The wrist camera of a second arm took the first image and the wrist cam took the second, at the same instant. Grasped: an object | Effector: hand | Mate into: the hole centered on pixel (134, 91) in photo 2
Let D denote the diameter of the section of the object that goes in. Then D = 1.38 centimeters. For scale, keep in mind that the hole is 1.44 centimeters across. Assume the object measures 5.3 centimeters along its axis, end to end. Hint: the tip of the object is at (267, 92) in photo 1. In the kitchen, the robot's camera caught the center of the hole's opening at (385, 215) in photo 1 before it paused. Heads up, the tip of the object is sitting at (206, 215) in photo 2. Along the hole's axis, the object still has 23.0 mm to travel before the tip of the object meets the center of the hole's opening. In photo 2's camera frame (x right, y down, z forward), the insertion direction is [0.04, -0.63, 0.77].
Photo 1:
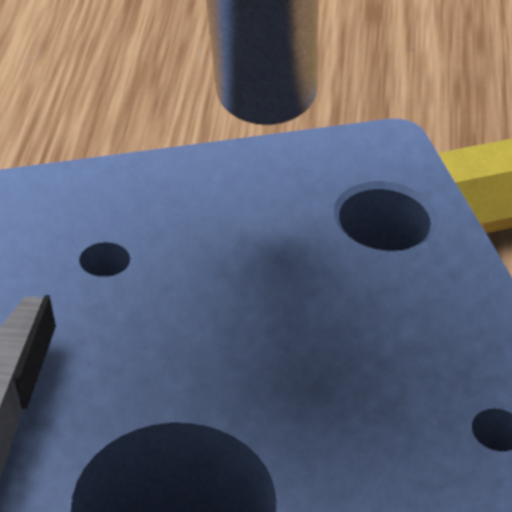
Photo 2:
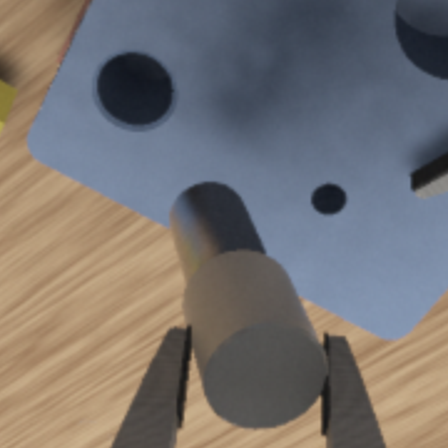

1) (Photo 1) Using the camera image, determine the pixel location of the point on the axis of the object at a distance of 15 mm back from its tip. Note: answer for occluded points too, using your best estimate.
(263, 10)
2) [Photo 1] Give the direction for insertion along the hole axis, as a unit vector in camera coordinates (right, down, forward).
[-0.11, 0.66, 0.75]
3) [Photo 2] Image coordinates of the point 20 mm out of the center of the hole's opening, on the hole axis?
(119, 140)
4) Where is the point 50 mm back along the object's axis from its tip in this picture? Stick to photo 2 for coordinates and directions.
(261, 365)
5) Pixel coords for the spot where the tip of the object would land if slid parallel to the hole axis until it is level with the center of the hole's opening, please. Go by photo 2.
(215, 154)
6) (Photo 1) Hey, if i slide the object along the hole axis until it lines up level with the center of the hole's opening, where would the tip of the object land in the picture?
(260, 219)
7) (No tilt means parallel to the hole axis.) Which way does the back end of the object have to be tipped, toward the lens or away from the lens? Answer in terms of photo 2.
Away from the lens
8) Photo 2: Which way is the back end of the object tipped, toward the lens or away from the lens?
Toward the lens
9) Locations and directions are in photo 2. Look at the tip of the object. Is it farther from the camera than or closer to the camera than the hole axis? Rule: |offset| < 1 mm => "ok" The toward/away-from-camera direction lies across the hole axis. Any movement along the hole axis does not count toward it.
Farther
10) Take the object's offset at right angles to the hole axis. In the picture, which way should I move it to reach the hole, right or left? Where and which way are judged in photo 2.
left
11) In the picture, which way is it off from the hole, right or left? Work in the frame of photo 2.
right
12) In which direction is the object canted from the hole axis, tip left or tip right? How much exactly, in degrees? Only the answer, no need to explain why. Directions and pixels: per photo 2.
Left, 11 deg
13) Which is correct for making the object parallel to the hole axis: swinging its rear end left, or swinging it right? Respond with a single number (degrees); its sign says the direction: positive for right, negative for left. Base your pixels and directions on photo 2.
-11
